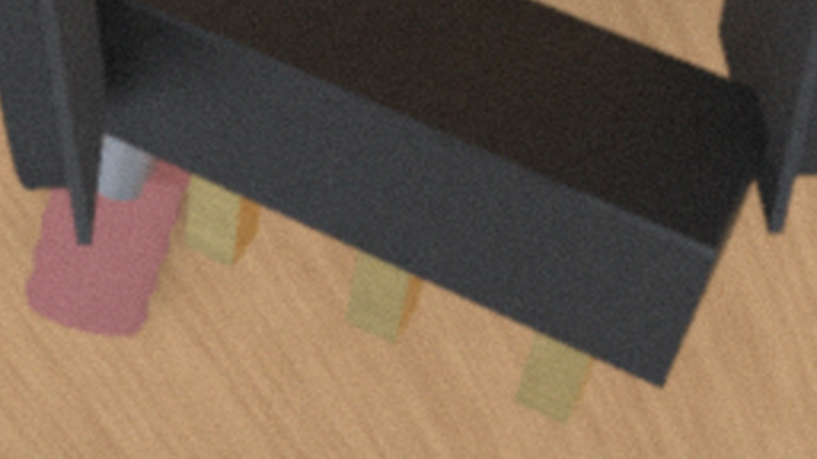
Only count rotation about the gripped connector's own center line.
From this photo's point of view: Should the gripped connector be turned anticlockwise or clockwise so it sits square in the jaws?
anticlockwise
